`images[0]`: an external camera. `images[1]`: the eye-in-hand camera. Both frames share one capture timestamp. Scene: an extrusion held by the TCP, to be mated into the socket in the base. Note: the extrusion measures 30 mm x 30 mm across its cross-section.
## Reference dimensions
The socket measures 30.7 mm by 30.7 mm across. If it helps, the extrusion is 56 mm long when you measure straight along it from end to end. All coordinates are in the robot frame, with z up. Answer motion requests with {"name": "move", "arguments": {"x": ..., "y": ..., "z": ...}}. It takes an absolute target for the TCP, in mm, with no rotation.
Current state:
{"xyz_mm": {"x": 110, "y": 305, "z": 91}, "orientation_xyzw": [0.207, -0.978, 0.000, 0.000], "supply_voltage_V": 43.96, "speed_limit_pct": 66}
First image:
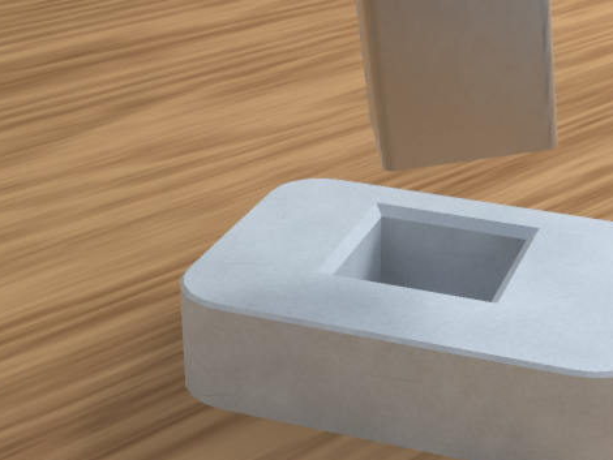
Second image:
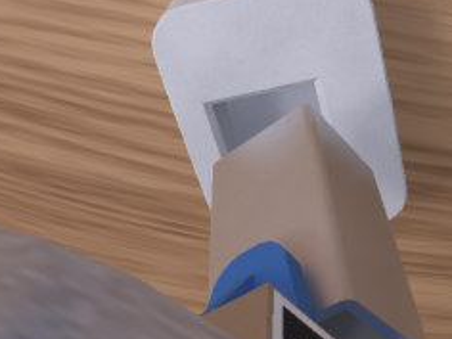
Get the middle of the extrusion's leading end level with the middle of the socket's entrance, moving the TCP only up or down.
{"name": "move", "arguments": {"x": 110, "y": 305, "z": 63}}
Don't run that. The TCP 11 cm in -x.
{"name": "move", "arguments": {"x": 0, "y": 305, "z": 91}}
